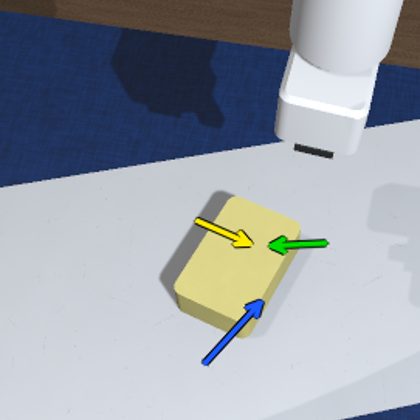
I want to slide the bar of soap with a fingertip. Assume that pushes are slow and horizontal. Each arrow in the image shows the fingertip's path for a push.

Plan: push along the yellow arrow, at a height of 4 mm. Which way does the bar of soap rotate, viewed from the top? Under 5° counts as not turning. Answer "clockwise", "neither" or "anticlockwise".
clockwise
